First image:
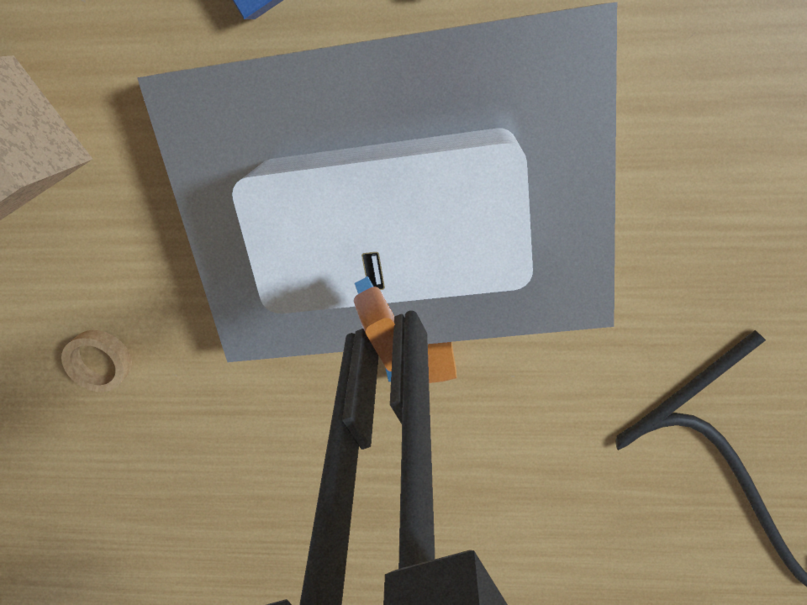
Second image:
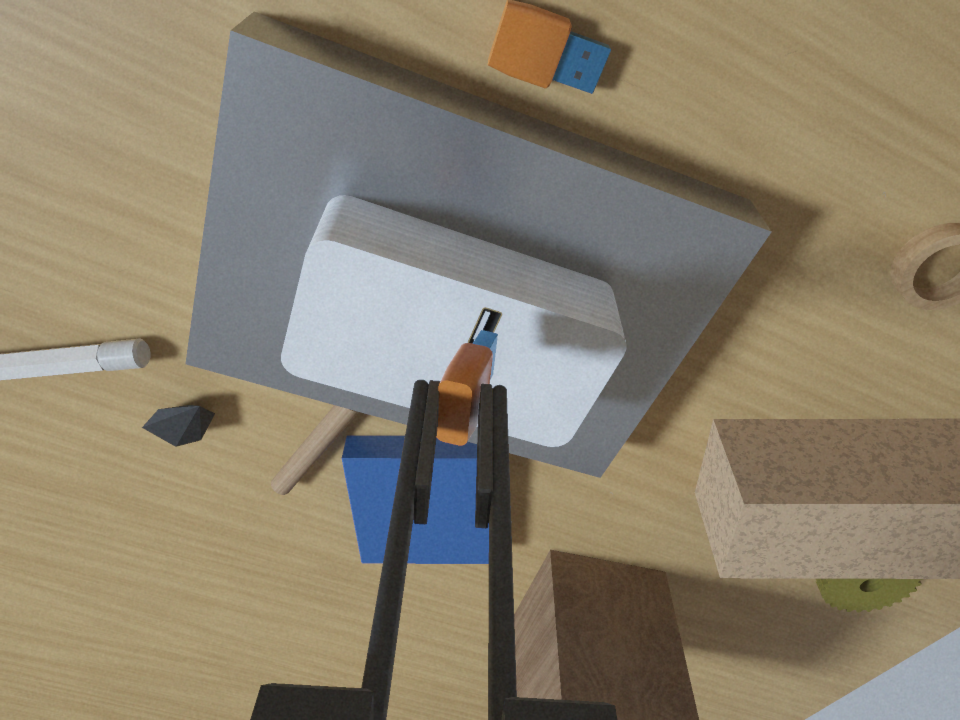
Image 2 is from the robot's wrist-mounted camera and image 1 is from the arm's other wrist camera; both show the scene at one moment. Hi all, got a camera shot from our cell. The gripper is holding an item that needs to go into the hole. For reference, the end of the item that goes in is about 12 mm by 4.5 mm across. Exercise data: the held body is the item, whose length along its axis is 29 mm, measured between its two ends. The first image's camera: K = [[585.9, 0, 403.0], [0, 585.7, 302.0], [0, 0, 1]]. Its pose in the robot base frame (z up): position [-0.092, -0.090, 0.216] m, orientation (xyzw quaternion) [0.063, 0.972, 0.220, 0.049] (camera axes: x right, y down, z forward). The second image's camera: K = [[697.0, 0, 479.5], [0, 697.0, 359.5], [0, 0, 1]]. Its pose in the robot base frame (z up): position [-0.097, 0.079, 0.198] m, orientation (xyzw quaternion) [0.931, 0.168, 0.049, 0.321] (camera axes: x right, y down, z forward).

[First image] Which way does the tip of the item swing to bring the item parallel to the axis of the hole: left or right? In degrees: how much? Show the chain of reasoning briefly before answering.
Tip at [369, 295]
20 mm back along its center line: [382, 327]
If it were straight, that would be at [360, 327]
The difference has a component of 21.4 px right
At about 3.76 px/mm, that's 21.4 / 3.76 = 5.7 mm
Its rear end leans asin(5.7 / 20) = 17° that way, so its tip points left
So: 17° right
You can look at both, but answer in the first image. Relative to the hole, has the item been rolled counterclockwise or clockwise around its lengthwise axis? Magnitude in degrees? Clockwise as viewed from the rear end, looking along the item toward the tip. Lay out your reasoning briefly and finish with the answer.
Across its tip, its midline runs from [362, 298] to [376, 291]
Matched to the hole, that would run from [362, 296] to [376, 293]
So it's rolled about 16° counterclockwise
So: 16° counterclockwise
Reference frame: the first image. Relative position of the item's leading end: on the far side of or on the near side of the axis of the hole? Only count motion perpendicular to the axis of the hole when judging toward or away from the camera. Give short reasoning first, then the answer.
The first image: tip at [369, 295], hole at [373, 271]
The second image: tip at [487, 352], hole at [484, 328]
Let g be the gap along the axis, d the offset away from the first image's camera, and s the offset to the right in the first image
s ≈ 0.9 mm
In the first image it looks 7.0 mm out along the axis: 0.4 g + 0.92 d - 0.01 s = 7.0
In the second image it looks 5.9 mm out along the axis: 0.58 g - 0.59 d - 0.56 s = 5.9
Solving: g = 13.0 mm, d = 2.0 mm
So: far side
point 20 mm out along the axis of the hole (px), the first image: [365, 298]
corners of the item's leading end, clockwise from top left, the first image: [353, 282], [367, 275], [384, 307], [371, 314]
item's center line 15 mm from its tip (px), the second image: [470, 381]
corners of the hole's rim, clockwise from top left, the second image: [484, 307], [501, 313], [485, 348], [468, 343]
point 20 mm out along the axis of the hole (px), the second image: [483, 376]
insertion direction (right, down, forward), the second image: [0.02, -0.61, 0.79]
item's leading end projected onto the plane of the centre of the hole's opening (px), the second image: [487, 322]
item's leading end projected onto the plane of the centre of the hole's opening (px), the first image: [374, 277]
